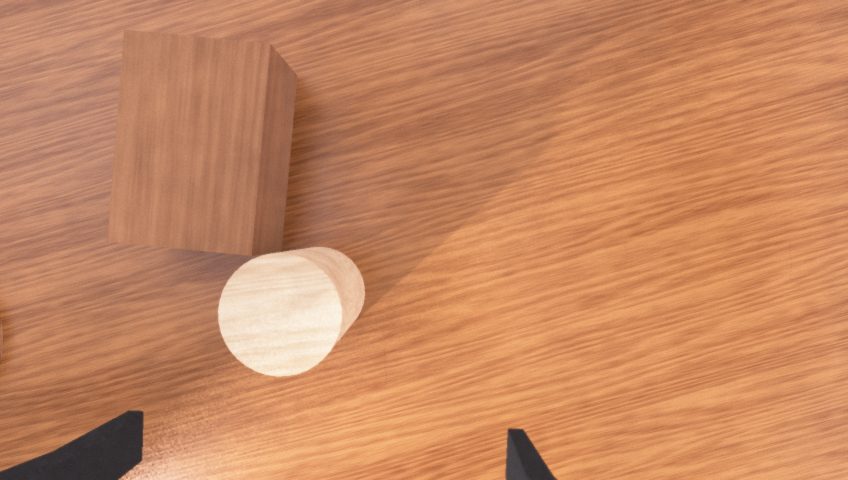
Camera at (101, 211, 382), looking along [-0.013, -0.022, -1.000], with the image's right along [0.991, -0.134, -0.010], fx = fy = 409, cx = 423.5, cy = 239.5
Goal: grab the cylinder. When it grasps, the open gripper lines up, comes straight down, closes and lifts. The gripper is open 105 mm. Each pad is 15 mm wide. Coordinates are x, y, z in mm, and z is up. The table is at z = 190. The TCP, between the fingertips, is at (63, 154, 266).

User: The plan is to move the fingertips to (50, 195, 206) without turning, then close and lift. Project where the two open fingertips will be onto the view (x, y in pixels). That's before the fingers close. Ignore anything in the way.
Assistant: (194, 278) and (436, 289)

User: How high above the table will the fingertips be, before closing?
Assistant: 16 mm

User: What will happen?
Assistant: It's held firmly, and lifts cleanly.

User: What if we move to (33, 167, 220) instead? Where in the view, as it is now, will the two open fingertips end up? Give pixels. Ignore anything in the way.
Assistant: (145, 356) and (405, 368)
